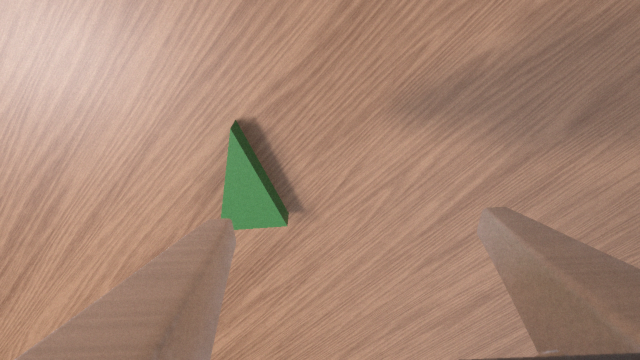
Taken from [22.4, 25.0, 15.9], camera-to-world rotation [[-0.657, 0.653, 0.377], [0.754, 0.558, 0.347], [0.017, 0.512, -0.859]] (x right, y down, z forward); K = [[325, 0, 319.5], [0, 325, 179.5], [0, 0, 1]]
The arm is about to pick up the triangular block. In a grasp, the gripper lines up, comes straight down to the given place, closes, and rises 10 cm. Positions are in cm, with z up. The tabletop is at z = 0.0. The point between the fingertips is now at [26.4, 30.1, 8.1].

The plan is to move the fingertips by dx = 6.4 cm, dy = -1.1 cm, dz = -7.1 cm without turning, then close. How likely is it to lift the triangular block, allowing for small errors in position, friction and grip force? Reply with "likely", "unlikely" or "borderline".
borderline
